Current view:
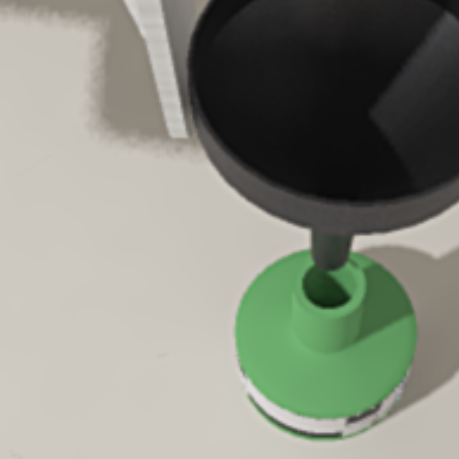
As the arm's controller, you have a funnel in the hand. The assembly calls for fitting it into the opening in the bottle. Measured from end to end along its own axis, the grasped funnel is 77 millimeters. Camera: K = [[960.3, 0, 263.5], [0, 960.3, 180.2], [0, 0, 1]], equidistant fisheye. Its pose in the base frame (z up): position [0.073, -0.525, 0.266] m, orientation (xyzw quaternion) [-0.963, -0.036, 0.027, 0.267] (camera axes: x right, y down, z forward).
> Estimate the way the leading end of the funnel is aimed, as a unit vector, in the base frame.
[-0.03, 0.03, -1.00]
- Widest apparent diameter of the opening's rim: 54 px
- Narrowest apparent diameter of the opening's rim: 49 px

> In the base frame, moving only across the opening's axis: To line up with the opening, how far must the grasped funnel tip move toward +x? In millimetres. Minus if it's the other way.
0
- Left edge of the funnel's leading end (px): (310, 252)

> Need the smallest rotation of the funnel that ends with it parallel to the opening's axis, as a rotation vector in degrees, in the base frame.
[-2, -2, 0]

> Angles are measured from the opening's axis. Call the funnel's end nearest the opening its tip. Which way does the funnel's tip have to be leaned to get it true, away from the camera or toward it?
Toward

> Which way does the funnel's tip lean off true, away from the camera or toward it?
Away
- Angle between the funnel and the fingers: 2°
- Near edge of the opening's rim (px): (327, 309)
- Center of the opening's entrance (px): (329, 284)
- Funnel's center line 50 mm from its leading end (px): (343, 142)
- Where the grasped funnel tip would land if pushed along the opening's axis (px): (329, 271)
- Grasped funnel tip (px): (330, 253)

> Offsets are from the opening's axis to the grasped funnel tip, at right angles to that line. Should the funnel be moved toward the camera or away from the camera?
toward the camera

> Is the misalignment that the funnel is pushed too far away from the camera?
Yes
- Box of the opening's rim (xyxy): [301, 260, 356, 309]
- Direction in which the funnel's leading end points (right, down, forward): [0.01, 0.49, 0.87]
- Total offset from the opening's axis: 4 mm
